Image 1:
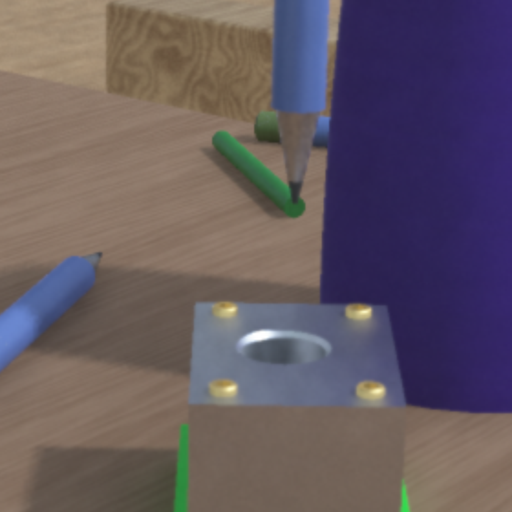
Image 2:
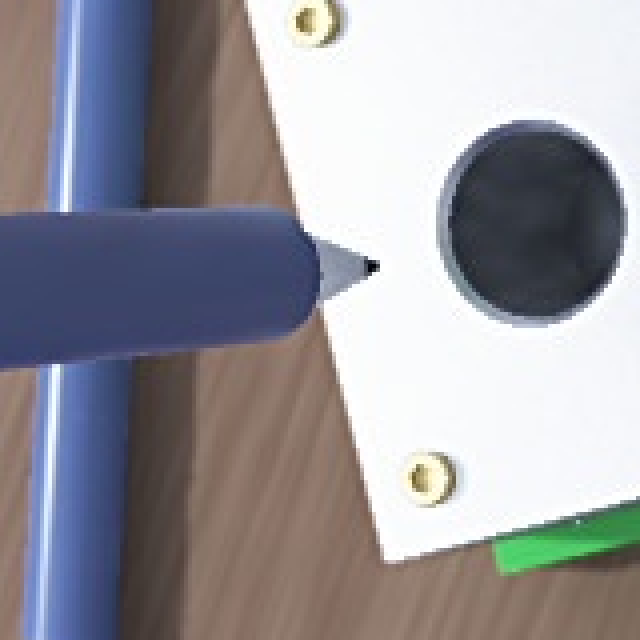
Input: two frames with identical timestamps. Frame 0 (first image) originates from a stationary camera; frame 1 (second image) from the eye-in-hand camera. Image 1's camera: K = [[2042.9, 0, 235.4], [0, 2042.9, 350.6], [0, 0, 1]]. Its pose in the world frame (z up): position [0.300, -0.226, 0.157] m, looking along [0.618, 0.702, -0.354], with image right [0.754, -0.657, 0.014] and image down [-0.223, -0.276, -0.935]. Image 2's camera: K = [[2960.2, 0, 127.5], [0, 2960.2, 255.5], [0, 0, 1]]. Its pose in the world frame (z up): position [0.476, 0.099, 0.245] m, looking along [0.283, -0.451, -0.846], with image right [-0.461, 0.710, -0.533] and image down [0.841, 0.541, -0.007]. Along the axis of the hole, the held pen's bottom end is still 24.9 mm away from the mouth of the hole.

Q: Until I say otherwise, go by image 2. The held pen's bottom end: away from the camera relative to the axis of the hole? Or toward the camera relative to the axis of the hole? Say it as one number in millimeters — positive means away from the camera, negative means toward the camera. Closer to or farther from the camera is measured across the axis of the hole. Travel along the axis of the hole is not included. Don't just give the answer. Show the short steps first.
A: Image 2: leading end at (376, 266), hole at (529, 223)
Image 1: leading end at (294, 203), hole at (283, 347)
Let g be the gap along the axis, d the offset away from image 2's camera, and s the offset downward in image 2
s ≈ 3.5 mm
In image 2 it looks 10.6 mm out along the axis: 0.41 g + 0.91 d - 0.02 s = 10.6
In image 1 it looks 24.4 mm out along the axis: 0.94 g - 0.1 d + 0.34 s = 24.4
Solving: g = 24.8 mm, d = 0.6 mm
Answer: 0.6

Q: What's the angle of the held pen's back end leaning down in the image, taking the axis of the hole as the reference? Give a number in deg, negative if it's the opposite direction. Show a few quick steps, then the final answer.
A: Leading end at (376, 266)
30 mm back along its center line: (154, 281)
If it were straight, that would be at (154, 264)
The difference has a component of 17.3 px down in the image
At about 16.03 px/mm, that's 17.3 / 16.03 = 1.1 mm
Its back end leans asin(1.1 / 30) = 2° that way, so its leading end points up in the image
Answer: 2

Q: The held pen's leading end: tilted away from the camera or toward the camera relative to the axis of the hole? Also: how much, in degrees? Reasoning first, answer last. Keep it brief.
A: Leading end at (376, 266)
30 mm back along its center line: (154, 281)
If it were straight, that would be at (154, 264)
The difference has a component of 0.8 px toward the camera
At about 13.65 px/mm, that's 0.8 / 13.65 = 0.1 mm
Its back end leans asin(0.1 / 30) = 0° that way
Answer: 0°

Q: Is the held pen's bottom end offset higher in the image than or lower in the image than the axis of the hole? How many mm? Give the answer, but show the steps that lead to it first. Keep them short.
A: Leading end at (376, 266), hole at (529, 223)
Gap along the axis ≈ 24.9 mm
Pushed straight in, it lands at (523, 267)
Its miss has a component of 44.3 px down in the image
Scale that way ≈ 12.82 px/mm
Offset = 44.3 / 12.82 = 3.5 mm
Answer: Lower, 3.5 mm
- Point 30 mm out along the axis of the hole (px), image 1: (287, 179)
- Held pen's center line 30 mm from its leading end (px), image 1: (300, 27)
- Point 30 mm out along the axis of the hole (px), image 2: (348, 216)
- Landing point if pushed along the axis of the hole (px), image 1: (291, 340)

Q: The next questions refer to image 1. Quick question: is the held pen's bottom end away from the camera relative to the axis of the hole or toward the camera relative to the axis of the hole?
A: Away

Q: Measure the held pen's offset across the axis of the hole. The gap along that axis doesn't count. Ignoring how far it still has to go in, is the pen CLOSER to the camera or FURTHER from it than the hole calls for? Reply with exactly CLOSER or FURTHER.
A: FURTHER

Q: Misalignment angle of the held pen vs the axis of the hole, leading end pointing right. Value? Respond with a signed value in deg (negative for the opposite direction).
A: 0
